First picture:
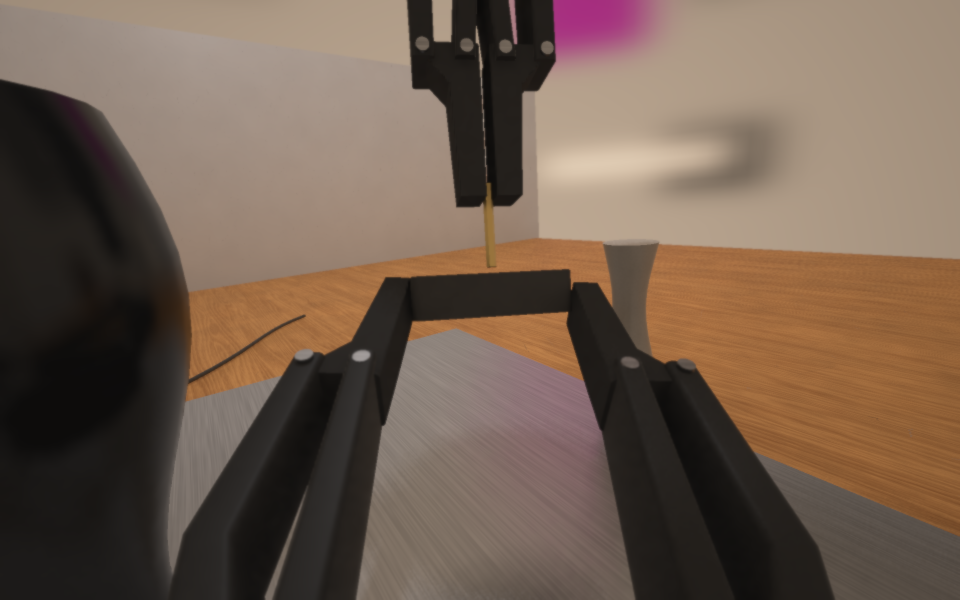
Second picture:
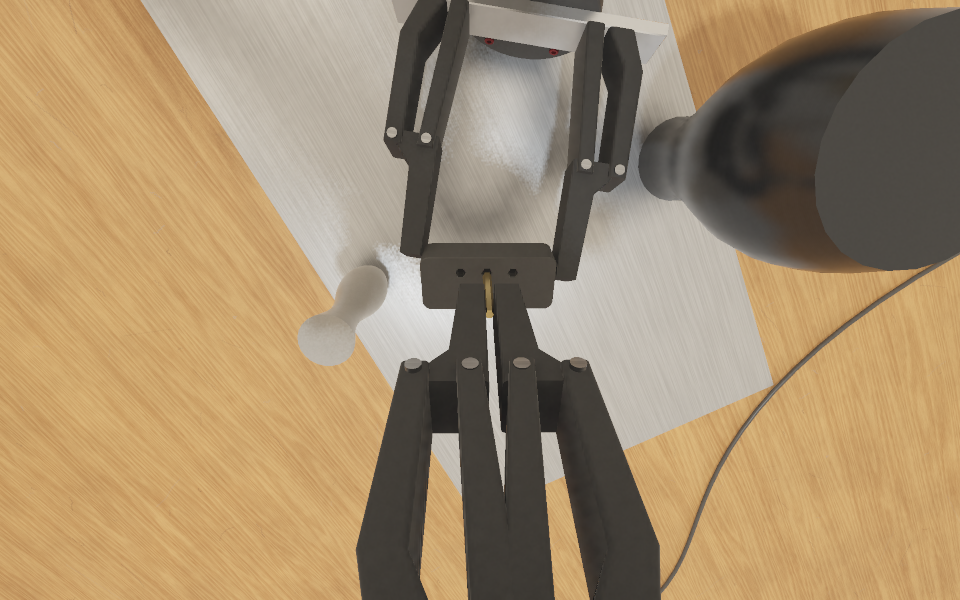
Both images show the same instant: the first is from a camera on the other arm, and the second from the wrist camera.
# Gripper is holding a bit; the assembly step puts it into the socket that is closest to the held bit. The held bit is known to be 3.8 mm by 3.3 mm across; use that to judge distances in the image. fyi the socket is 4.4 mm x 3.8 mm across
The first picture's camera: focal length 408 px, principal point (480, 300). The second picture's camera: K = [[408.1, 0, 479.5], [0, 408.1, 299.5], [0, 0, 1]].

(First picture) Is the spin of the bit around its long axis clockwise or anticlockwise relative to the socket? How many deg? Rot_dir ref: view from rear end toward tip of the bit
Unclear from this view: probably between 23° clockwise and 7° anticlockwise. I'd look again from closer, or from another side.
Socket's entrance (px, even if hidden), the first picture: (491, 273)
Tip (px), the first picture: (491, 267)
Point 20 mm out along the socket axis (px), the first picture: (489, 220)
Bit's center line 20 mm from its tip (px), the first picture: (488, 214)
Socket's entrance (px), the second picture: (486, 273)
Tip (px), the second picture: (486, 275)
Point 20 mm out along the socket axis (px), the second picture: (488, 295)
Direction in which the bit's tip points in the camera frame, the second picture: [-0.01, -0.51, 0.86]
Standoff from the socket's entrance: 2.3 mm
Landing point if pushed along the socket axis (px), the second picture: (486, 273)
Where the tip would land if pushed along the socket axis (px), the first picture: (491, 273)
